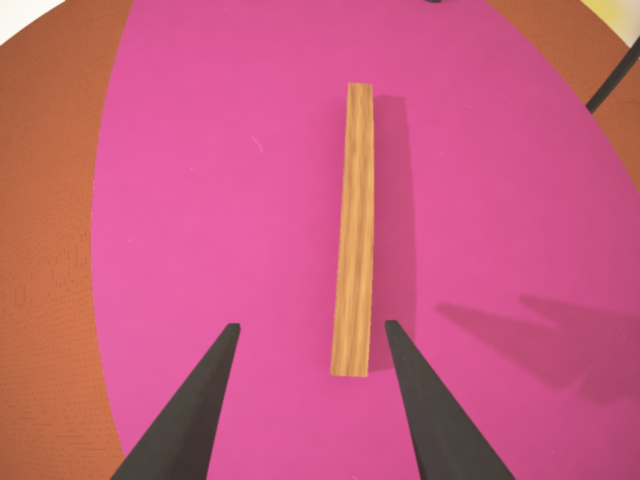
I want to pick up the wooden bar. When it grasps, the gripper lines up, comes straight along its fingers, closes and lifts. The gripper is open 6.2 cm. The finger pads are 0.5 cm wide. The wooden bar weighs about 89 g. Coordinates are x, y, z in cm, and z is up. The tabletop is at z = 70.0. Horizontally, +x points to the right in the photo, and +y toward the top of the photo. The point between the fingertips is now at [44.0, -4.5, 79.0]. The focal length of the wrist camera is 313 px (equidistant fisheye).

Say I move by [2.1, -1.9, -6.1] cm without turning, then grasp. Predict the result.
It's held firmly, and lifts cleanly.

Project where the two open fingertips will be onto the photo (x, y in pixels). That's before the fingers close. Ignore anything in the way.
[298, 365] and [398, 360]

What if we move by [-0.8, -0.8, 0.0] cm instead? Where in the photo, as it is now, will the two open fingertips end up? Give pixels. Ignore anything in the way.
[221, 343] and [366, 342]

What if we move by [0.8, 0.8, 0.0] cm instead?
[258, 308] and [401, 304]
